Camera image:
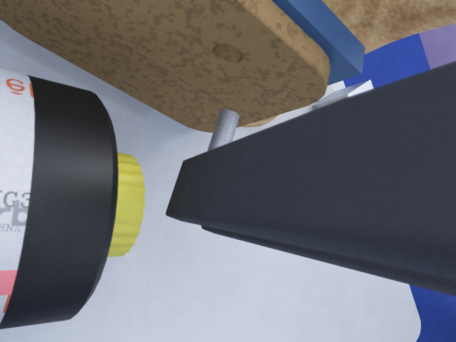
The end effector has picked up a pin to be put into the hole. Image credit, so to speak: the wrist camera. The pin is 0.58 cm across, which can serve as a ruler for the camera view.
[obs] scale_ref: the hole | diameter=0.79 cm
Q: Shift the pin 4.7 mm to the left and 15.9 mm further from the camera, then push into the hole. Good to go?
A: No. That move goes the wrong way. Tilt the pin's rear end 2.4° to the right and 4.0° nearer to the camera, pivoting on its tip. Move the pin 4.7 mm to the left and 15.9 mm nearer to the camera. Then slide it straight in.

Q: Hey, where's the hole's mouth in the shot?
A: (227, 54)

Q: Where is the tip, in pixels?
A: (229, 114)

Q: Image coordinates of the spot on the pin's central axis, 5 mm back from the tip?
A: (224, 130)

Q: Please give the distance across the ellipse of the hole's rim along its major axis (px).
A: 32

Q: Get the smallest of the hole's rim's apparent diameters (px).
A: 19

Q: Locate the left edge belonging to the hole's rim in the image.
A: (212, 50)

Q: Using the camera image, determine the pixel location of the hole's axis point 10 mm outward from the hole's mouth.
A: (217, 88)

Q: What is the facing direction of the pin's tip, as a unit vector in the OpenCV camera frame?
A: [0.28, -0.93, 0.26]

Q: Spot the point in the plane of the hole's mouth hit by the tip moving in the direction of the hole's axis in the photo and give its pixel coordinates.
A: (235, 92)

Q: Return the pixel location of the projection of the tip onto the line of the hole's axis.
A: (220, 79)
